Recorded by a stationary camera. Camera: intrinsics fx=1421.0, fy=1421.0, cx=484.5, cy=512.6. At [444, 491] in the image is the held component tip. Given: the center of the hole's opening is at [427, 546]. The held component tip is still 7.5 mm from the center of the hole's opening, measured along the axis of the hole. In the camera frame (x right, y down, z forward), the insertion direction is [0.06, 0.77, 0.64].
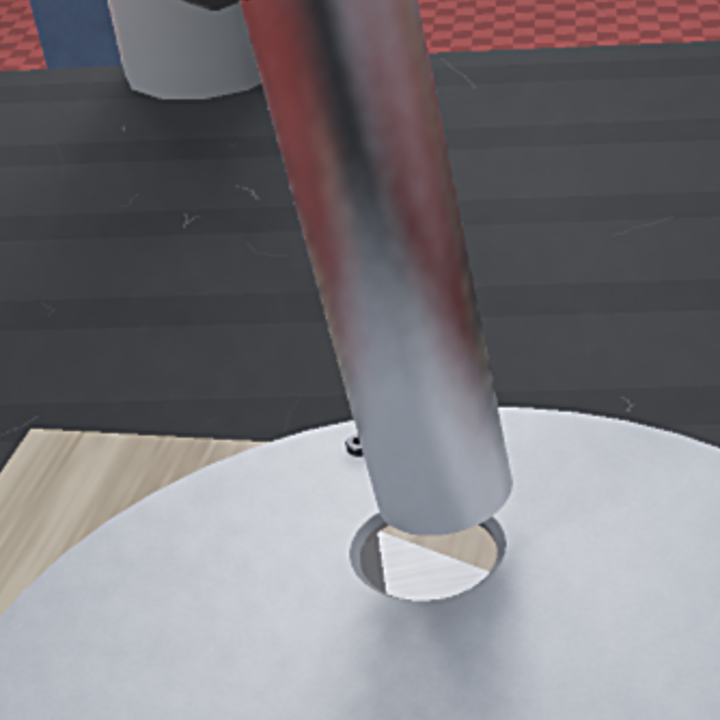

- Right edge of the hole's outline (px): [496, 539]
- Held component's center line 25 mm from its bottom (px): [410, 345]
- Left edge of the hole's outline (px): [358, 554]
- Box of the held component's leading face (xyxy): [377, 451, 512, 535]
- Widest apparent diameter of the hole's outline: 139 px
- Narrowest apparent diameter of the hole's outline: 90 px
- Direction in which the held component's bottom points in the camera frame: [0.17, 0.78, 0.61]
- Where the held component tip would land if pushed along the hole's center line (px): [448, 531]
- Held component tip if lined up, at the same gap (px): [423, 507]
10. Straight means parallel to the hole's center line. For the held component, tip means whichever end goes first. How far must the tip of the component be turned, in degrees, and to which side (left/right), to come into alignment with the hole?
6.1 degrees, left
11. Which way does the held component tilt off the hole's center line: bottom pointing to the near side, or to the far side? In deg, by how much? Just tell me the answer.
2.4 degrees to the near side
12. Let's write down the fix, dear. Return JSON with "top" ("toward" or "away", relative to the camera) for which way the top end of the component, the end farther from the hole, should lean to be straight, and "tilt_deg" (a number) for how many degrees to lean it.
{"top": "toward", "tilt_deg": 2.4}
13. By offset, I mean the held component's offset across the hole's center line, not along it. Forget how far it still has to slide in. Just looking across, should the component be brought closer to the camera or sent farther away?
closer
